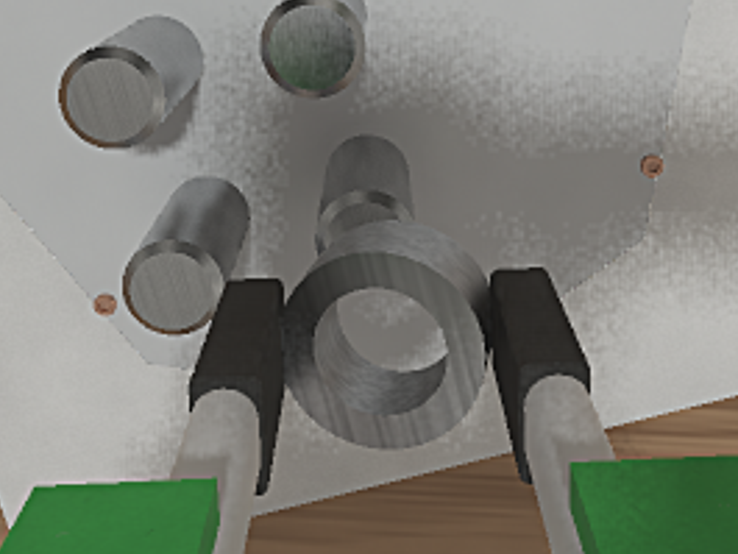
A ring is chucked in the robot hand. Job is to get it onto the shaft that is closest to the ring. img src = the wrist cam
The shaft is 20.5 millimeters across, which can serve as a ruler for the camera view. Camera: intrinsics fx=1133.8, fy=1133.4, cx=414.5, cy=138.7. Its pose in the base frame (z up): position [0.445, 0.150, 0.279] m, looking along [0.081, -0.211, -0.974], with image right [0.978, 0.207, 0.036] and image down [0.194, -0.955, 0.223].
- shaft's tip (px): (366, 242)
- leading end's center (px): (398, 313)
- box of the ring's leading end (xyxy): [304, 219, 495, 402]
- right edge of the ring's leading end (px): (496, 318)
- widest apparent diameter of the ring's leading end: 195 px
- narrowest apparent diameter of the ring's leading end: 178 px
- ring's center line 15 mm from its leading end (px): (380, 350)
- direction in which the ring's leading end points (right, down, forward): [0.17, -0.23, 0.96]
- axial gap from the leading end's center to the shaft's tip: 39.2 mm
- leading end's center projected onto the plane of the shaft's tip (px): (394, 240)
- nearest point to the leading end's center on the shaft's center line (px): (364, 315)
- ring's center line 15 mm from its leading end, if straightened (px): (400, 349)
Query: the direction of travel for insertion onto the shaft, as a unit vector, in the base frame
[0.00, 0.00, -1.00]
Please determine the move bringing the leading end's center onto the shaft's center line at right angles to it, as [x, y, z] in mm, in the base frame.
[-5.5, -1.5, 0.0]
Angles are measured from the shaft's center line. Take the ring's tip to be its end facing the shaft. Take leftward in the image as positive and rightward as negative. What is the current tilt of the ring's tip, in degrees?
-12°
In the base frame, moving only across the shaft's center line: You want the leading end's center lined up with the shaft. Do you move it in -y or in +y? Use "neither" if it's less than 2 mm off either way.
neither
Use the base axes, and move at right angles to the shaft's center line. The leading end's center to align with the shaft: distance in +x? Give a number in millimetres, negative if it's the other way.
-5.5
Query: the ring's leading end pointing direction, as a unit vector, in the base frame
[0.20, 0.05, -0.98]
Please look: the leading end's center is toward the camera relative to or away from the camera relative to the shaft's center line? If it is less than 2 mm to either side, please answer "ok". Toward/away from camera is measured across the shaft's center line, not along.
ok
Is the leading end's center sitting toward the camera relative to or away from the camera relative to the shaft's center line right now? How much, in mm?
toward, 0.3 mm
